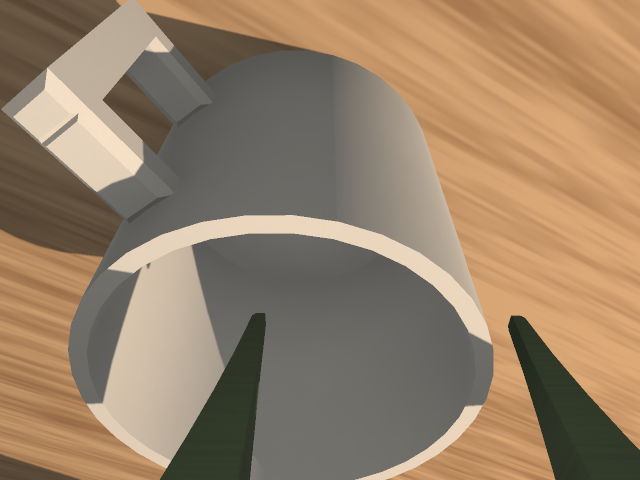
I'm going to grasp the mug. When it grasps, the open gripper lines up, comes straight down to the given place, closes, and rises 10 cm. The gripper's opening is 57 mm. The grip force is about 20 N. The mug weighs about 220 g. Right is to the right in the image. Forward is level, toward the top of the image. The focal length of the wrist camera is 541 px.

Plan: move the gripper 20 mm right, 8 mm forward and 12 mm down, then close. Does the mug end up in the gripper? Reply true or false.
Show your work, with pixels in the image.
Open fingertips: [351, 258] and [587, 261]
Their height above the table: 48 mm
Way in: clear.
The fingers overlap it by 33 mm from their tips.
Width at the pads: 5 mm
Once gripped, the pads press on it head-on.
Weight: about 220 g
Center of mass: [280, 230], 43 mm horizontally from the middle of where it's gripped
The pads can hold that.
Answer: true

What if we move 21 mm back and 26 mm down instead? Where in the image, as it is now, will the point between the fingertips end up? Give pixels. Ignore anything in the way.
[373, 306]

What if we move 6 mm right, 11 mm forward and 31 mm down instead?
[402, 205]

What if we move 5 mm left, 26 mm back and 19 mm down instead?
[356, 336]

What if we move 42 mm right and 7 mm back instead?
[559, 340]
